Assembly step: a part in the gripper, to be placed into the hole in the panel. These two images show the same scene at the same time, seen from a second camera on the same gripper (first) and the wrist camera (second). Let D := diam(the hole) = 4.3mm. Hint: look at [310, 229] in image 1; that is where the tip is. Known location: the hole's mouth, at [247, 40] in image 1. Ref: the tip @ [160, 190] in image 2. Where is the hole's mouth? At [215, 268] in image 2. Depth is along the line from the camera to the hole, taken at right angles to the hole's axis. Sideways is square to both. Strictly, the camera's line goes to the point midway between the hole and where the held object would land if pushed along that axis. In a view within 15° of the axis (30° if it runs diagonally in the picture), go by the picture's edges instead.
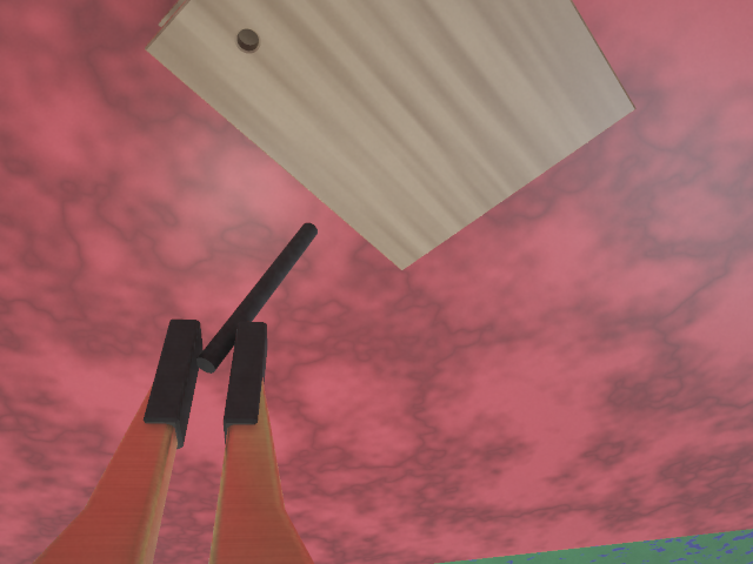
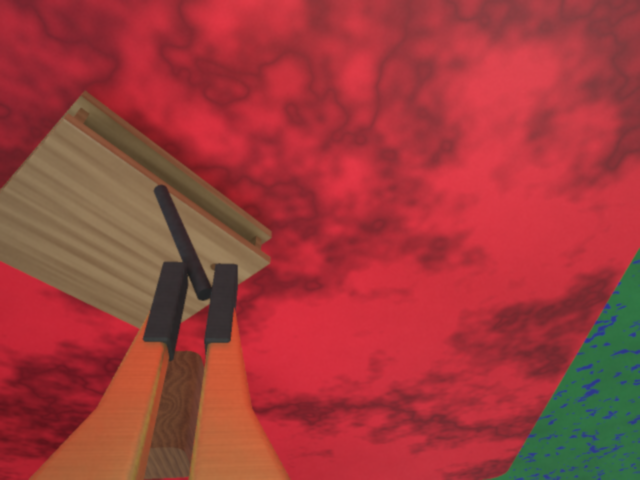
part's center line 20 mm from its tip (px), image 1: [270, 280]
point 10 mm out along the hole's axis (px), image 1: [243, 59]
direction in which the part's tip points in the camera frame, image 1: [0.35, -0.62, 0.71]
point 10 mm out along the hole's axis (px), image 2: [212, 288]
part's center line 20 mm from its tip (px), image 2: [177, 230]
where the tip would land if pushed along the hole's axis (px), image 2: [165, 177]
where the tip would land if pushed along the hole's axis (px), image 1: [310, 213]
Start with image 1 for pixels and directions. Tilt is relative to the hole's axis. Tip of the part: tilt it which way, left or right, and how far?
25° to the left
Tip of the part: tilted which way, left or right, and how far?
25° to the right
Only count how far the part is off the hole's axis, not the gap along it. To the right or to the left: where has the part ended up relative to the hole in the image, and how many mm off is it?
To the right, 16 mm
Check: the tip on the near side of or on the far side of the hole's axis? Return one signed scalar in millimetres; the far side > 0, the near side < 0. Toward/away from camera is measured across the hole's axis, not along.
40
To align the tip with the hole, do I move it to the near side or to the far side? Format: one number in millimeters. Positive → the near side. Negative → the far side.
40
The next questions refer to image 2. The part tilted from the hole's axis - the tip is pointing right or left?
left
